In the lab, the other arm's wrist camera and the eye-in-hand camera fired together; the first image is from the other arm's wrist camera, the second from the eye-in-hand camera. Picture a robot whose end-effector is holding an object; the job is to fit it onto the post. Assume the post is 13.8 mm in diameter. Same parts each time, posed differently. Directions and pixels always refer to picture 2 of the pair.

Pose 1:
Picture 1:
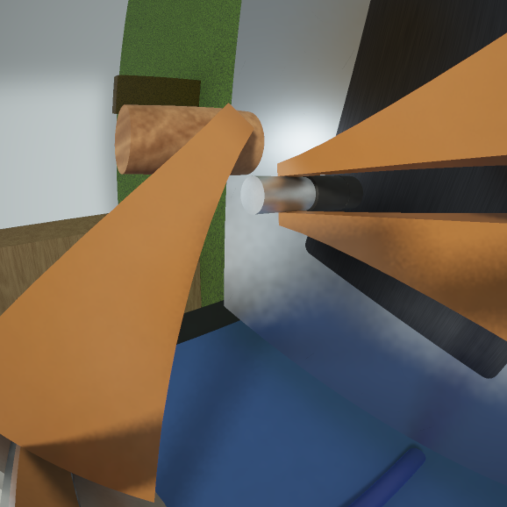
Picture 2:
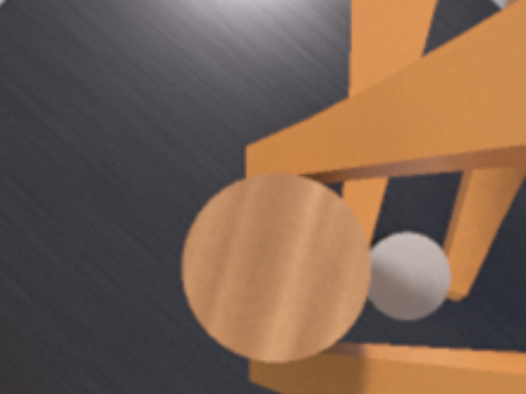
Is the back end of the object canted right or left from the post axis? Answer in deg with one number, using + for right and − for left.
1.9
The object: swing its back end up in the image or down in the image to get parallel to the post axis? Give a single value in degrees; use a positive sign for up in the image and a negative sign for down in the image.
0.9
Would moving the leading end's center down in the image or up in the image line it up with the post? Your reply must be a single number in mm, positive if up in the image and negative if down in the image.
-2.3
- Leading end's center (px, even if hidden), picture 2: (287, 262)
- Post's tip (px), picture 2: (407, 276)
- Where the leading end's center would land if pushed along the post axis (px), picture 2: (287, 262)
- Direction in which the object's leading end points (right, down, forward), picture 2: [0.03, -0.04, 1.00]
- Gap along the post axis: 0.6 mm

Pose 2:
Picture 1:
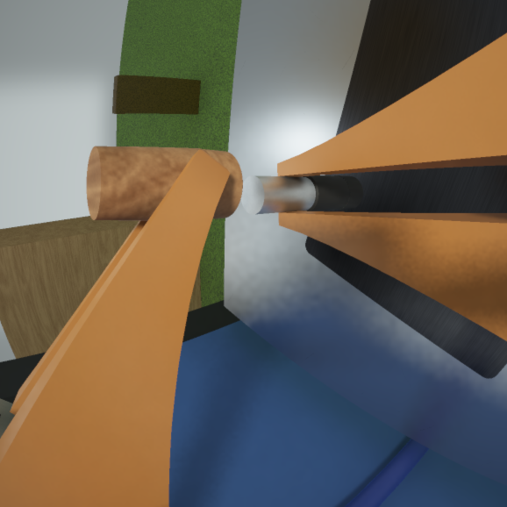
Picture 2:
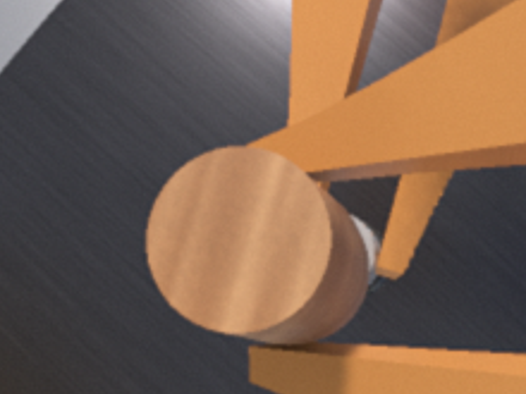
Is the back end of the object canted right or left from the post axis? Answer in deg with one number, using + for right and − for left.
0.1
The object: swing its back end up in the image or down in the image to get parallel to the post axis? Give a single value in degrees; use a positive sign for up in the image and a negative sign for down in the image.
-3.3
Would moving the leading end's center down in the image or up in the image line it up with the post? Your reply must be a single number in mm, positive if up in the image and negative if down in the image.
3.0
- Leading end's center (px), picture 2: (296, 269)
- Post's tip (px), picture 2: (333, 252)
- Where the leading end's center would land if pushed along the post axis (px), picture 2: (304, 270)
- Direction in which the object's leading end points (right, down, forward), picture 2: [0.16, 0.06, 0.99]
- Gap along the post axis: 9.5 mm

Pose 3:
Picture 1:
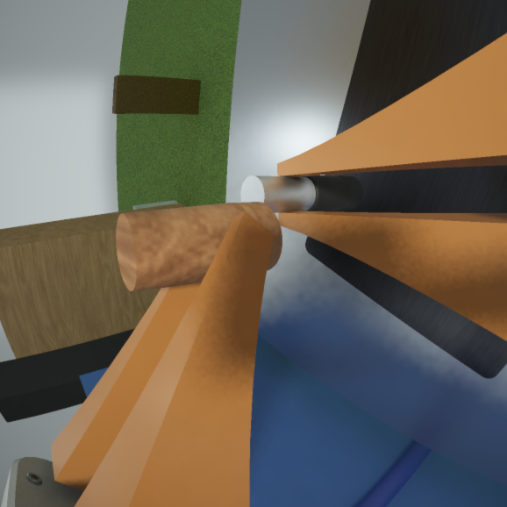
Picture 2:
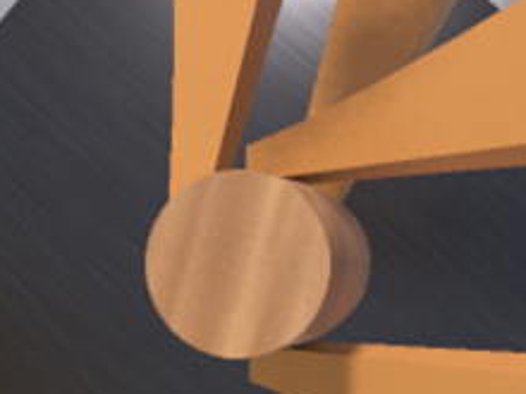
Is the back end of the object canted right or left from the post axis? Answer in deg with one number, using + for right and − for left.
0.0
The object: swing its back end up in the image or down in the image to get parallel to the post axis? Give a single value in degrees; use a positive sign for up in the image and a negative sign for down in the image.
0.0
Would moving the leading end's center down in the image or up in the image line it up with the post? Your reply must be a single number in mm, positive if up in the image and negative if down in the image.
-3.4
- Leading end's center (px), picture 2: (296, 262)
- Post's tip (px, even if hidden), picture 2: (207, 283)
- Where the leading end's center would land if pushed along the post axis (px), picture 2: (299, 262)
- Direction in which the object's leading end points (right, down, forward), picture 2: [0.16, -0.03, 0.99]
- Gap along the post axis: 3.1 mm

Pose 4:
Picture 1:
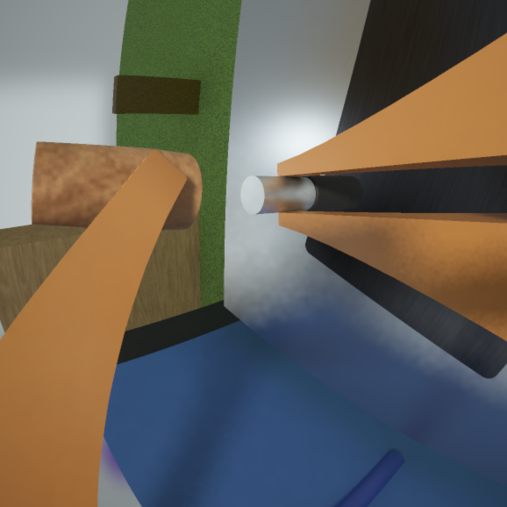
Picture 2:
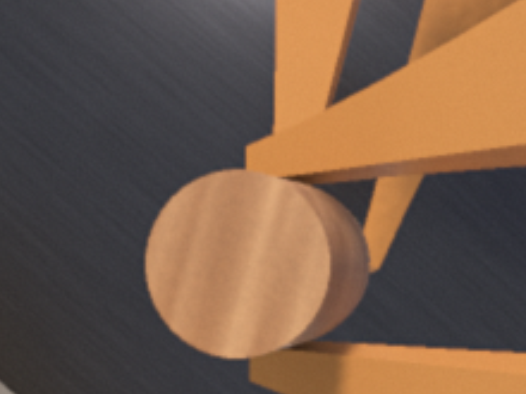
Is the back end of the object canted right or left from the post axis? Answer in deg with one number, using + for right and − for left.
-2.8
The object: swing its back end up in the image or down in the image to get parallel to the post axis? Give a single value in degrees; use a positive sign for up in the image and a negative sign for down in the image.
-4.3
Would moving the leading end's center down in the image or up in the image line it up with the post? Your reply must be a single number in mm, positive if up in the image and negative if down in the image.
-0.8
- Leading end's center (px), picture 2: (296, 262)
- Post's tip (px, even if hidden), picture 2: (318, 256)
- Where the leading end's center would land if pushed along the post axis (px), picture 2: (310, 251)
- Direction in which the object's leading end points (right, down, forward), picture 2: [0.16, -0.03, 0.99]
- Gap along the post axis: 26.8 mm

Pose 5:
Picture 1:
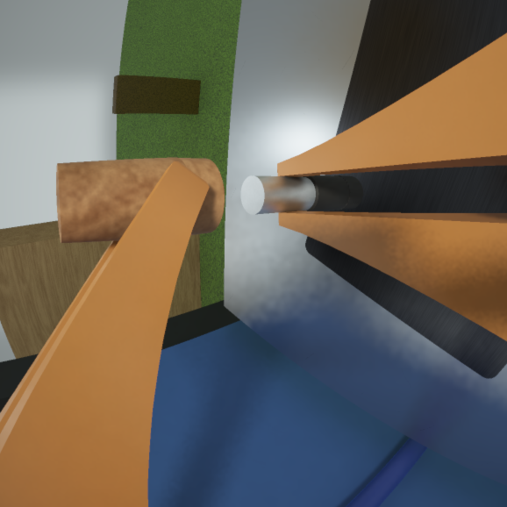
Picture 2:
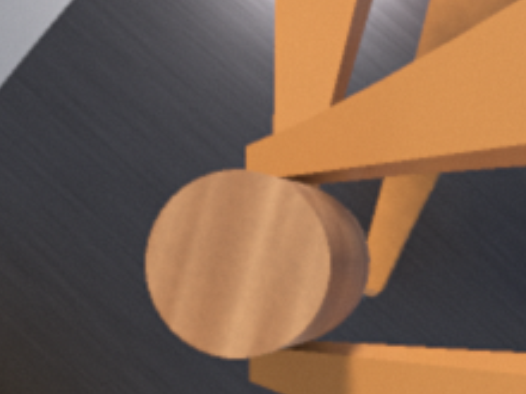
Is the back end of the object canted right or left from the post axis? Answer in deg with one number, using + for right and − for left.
1.0
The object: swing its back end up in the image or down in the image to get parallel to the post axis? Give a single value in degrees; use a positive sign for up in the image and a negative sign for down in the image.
0.4
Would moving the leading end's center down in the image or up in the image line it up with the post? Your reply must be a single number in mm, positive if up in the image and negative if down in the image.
-2.0
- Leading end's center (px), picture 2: (296, 262)
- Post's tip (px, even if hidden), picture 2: (312, 274)
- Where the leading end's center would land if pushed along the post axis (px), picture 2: (314, 263)
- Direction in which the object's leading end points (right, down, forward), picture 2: [0.16, -0.03, 0.99]
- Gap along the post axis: 19.8 mm

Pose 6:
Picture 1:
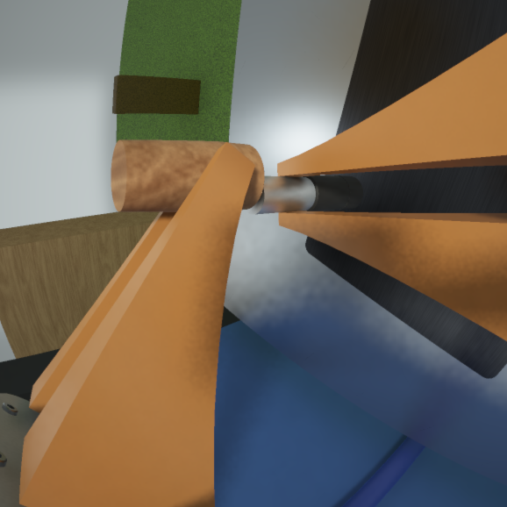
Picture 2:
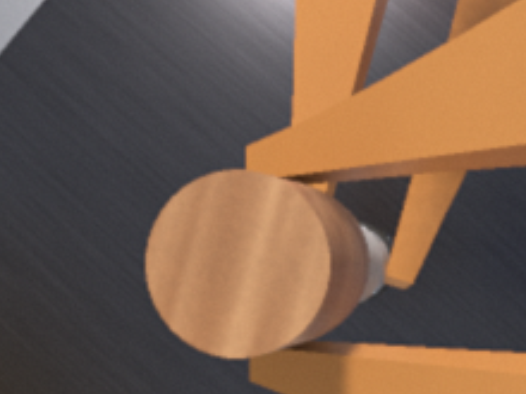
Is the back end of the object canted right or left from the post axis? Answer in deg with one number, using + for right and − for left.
0.0
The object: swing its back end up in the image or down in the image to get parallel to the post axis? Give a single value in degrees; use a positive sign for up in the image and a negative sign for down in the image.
0.0
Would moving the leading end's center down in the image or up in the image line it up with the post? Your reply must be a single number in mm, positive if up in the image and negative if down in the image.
-0.2
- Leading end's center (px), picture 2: (296, 262)
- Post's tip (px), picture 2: (340, 263)
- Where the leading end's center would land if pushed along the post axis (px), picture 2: (298, 262)
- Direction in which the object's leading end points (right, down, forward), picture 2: [0.16, -0.03, 0.99]
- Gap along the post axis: 2.0 mm
